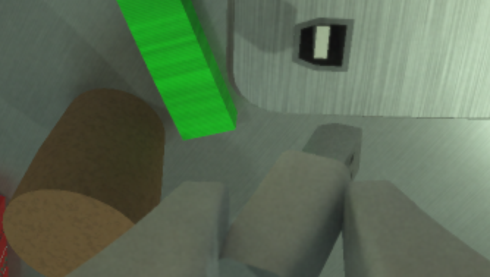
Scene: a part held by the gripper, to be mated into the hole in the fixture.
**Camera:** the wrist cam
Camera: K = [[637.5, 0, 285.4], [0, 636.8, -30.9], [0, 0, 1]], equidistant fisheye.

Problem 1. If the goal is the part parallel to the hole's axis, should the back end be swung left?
No
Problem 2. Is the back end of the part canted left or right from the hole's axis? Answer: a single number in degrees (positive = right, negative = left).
-21
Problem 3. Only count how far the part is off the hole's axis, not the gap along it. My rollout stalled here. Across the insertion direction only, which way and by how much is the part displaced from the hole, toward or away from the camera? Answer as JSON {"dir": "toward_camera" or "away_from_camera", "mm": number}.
{"dir": "away_from_camera", "mm": 9.9}
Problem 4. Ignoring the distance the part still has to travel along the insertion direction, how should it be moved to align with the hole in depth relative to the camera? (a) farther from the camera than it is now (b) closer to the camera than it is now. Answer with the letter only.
b
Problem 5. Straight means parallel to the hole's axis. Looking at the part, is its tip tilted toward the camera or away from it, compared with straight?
away
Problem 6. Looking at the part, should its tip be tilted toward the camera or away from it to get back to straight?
toward
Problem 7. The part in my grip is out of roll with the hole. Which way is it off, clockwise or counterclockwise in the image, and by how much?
Counterclockwise, by 4°.
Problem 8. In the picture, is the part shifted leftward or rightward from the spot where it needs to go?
It's shifted rightward.
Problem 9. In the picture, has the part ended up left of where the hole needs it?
No
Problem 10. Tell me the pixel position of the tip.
(339, 143)
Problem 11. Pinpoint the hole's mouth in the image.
(322, 44)
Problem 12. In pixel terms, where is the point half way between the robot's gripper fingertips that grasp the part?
(286, 210)
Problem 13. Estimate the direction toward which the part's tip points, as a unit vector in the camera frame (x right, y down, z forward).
[0.37, -0.31, 0.88]
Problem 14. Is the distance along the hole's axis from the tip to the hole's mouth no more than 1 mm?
No
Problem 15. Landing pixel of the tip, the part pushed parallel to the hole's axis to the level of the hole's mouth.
(334, 90)
